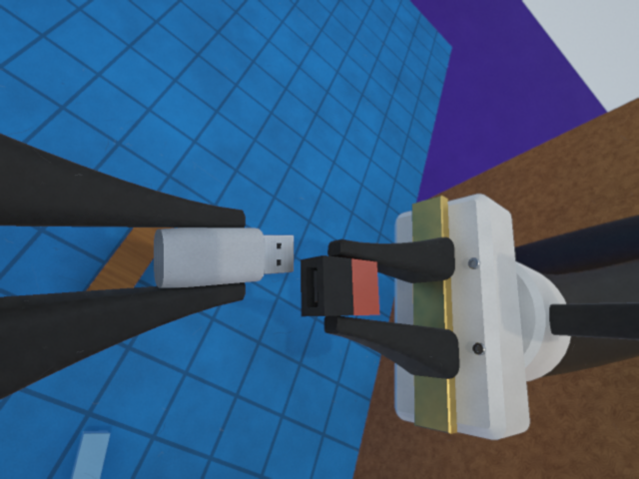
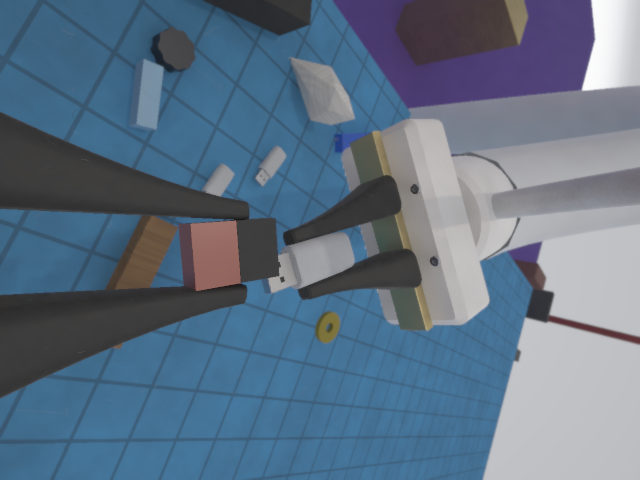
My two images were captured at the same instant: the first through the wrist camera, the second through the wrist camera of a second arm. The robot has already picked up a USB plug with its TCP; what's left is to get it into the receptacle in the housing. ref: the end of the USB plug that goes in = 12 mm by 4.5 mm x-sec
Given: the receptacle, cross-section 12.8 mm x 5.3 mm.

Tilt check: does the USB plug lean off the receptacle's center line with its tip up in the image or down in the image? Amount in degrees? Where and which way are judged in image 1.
7 degrees up
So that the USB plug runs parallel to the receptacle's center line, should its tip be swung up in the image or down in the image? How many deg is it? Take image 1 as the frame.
7 degrees down
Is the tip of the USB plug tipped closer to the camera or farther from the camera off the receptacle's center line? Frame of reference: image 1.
closer
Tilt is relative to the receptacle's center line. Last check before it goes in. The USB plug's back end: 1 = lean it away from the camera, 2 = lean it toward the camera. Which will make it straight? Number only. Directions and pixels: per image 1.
2
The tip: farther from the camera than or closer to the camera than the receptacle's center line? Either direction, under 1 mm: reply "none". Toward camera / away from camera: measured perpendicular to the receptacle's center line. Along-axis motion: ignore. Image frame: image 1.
farther
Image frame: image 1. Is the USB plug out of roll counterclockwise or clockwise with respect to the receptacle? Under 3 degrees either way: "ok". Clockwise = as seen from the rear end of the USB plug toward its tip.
clockwise
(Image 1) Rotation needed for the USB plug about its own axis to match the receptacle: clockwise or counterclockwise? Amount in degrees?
11 degrees counterclockwise
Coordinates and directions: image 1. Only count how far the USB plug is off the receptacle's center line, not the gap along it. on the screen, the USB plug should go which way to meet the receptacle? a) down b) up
a
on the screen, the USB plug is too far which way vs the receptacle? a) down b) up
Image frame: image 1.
b
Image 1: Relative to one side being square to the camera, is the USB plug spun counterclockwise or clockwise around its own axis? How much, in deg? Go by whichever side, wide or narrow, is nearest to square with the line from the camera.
4 degrees clockwise
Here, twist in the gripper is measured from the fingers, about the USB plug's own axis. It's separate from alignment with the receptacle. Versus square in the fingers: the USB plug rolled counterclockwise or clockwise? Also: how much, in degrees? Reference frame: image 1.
0 degrees
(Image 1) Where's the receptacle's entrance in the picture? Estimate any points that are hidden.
x=311, y=286
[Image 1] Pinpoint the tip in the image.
x=290, y=253
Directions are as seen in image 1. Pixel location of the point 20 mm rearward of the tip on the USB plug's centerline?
x=233, y=255
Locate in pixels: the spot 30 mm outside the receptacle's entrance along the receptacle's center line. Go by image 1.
x=224, y=282
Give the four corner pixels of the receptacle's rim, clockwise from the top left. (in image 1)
x=305, y=266, x=317, y=265, x=318, y=307, x=306, y=307
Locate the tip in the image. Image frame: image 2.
x=263, y=277
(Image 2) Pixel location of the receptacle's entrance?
x=269, y=246
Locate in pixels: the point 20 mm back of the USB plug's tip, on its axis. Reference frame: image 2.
x=306, y=262
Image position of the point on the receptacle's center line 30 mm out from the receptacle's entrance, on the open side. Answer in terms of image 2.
x=340, y=237
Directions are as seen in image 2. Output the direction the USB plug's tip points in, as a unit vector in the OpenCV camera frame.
[-0.72, 0.21, -0.66]
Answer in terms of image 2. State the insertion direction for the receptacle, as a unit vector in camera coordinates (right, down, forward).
[-0.79, 0.10, -0.60]
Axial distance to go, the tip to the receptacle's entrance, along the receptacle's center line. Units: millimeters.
1.8 mm
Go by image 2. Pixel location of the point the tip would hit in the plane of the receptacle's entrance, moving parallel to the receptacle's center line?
x=259, y=278
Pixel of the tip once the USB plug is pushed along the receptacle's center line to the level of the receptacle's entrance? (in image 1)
x=294, y=253
